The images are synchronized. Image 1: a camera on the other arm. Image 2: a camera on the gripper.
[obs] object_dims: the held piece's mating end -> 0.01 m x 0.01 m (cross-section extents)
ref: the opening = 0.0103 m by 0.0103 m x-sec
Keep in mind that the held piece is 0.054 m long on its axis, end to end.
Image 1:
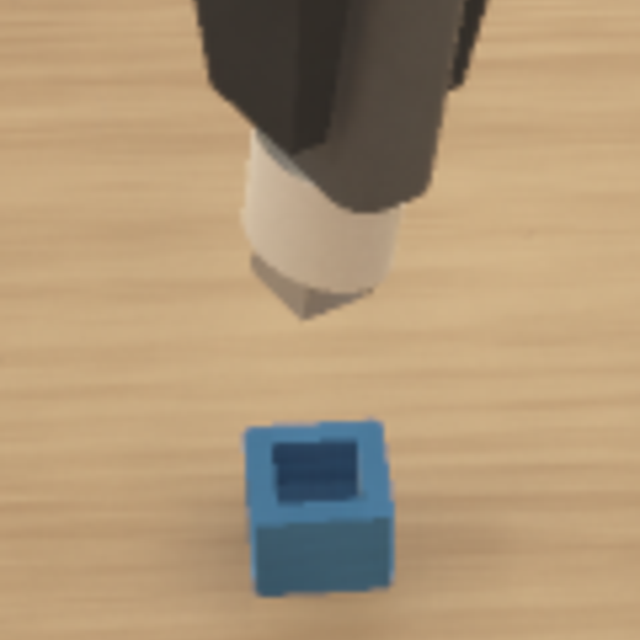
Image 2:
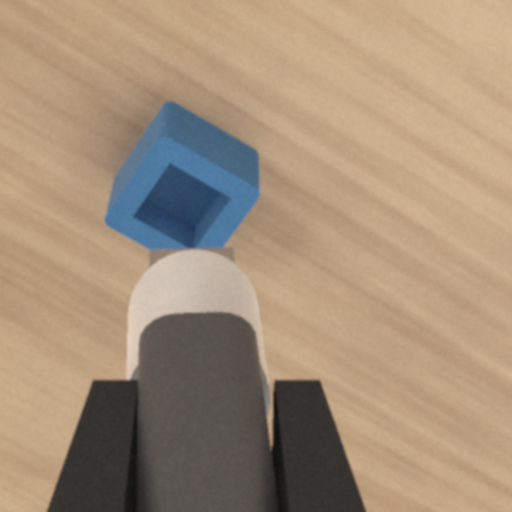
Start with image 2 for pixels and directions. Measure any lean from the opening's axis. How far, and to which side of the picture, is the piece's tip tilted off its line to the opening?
5° to the left
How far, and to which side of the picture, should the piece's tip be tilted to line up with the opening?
5° to the right
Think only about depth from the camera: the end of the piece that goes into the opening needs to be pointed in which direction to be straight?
Away from the camera
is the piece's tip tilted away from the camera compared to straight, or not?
no
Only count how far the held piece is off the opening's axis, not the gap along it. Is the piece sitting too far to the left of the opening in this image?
No
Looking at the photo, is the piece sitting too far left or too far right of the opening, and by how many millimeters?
Too far right, 2.2 mm
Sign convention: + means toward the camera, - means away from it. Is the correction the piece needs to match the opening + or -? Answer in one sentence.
The correction is -.
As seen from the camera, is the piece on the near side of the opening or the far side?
near
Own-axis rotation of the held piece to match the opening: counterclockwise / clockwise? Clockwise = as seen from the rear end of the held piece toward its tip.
Clockwise
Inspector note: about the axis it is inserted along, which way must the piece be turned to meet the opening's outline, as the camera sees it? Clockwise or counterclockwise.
clockwise
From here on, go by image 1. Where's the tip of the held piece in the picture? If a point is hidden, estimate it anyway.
[311, 283]
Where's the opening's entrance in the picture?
[317, 471]
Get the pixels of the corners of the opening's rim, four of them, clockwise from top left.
[271, 444], [357, 439], [364, 499], [276, 504]
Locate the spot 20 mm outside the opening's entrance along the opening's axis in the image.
[315, 342]
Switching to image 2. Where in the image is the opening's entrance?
[181, 207]
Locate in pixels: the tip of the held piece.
[191, 280]
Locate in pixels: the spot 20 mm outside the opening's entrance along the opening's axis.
[173, 286]
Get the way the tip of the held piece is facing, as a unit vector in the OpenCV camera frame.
[-0.05, -0.42, 0.91]
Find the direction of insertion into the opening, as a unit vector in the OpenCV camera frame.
[0.03, -0.33, 0.94]
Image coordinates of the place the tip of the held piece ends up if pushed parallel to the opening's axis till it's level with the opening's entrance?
[199, 182]
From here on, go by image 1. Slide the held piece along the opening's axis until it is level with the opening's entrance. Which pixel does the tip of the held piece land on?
[314, 443]
